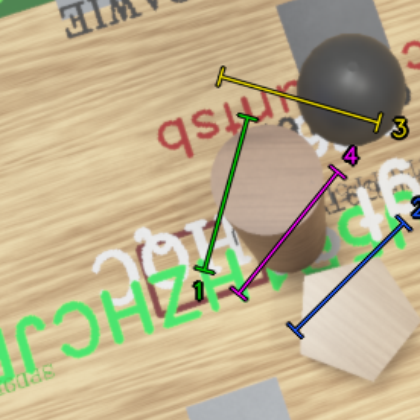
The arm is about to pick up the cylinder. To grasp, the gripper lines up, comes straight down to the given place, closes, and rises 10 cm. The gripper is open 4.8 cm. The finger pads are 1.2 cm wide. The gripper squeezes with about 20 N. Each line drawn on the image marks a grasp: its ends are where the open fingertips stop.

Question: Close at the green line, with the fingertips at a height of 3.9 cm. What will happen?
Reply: It slips out as the fingers close.
